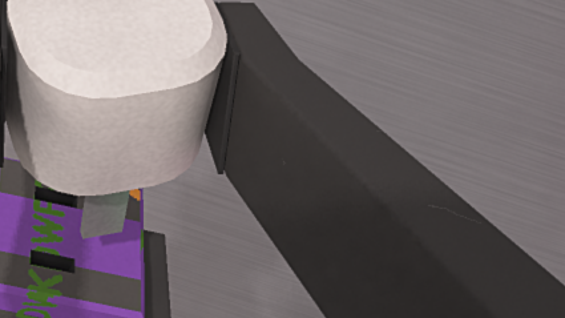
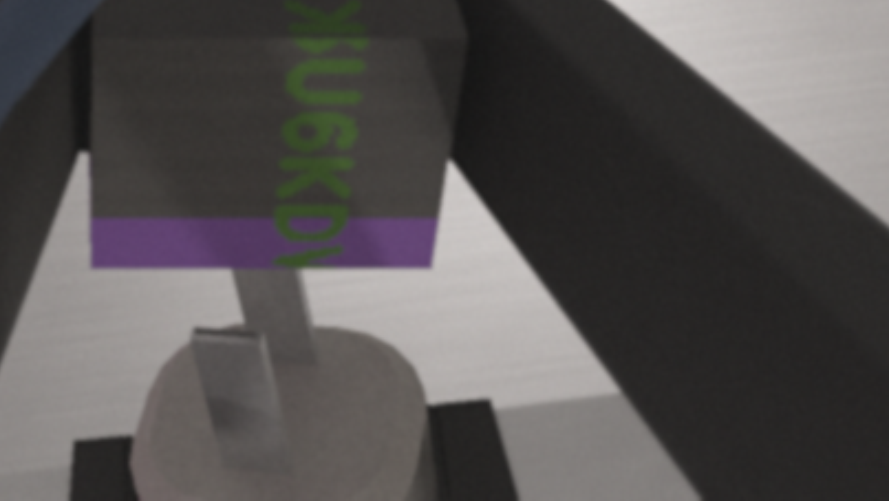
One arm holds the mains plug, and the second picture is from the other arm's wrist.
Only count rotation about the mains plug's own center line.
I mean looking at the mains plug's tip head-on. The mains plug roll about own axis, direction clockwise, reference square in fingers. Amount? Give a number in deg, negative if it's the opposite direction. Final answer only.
14

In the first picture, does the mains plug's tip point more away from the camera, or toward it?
away

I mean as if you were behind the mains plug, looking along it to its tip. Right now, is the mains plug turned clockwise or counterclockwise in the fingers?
counterclockwise
